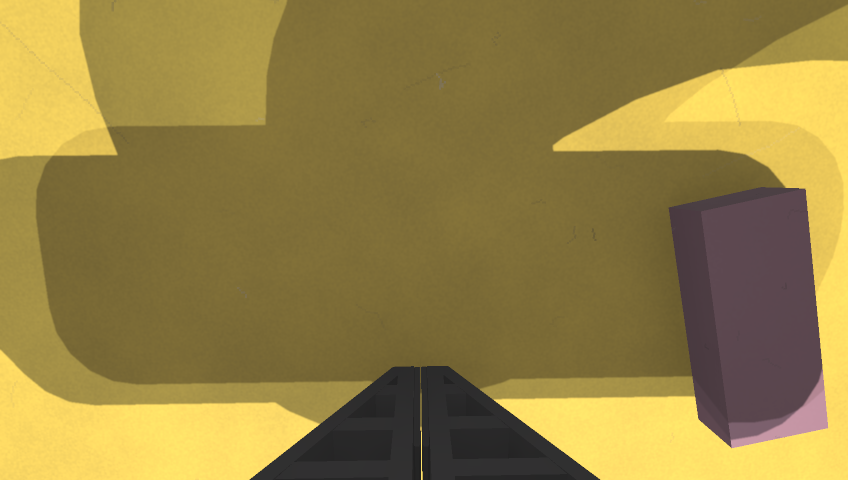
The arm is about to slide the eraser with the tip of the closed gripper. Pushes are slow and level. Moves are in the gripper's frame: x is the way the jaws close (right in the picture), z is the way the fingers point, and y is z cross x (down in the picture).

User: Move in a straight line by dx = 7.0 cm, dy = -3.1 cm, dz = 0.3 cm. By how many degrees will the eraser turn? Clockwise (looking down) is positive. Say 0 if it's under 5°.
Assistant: 43

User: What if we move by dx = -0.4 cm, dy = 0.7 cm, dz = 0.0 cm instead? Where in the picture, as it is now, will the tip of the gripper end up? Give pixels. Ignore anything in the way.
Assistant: [404, 420]

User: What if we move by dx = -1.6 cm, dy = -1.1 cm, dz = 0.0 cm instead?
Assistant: [345, 344]
